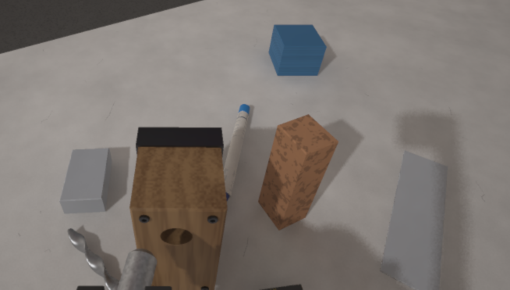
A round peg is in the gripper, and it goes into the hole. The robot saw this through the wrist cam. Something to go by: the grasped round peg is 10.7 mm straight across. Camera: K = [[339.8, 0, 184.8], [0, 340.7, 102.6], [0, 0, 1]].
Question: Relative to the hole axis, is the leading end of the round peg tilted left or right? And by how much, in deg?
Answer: Right, 10°
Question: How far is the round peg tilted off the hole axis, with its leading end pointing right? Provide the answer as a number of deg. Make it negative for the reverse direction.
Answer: +10
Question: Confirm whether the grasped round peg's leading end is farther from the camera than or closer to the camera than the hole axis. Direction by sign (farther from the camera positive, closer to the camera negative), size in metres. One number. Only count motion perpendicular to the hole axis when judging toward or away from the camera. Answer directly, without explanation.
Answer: -0.0157
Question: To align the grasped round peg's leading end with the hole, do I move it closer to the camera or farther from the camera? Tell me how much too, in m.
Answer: Farther, 0.0157 m
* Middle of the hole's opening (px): x=176, y=236
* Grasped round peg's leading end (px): x=143, y=253
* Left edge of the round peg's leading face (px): x=134, y=251
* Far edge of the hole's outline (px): x=175, y=244
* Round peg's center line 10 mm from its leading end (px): x=135, y=281
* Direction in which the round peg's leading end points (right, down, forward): [0.18, -0.64, 0.75]
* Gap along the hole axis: 0.0152 m
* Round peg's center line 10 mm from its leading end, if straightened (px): x=141, y=282
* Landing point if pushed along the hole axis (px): x=147, y=215
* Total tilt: 10°
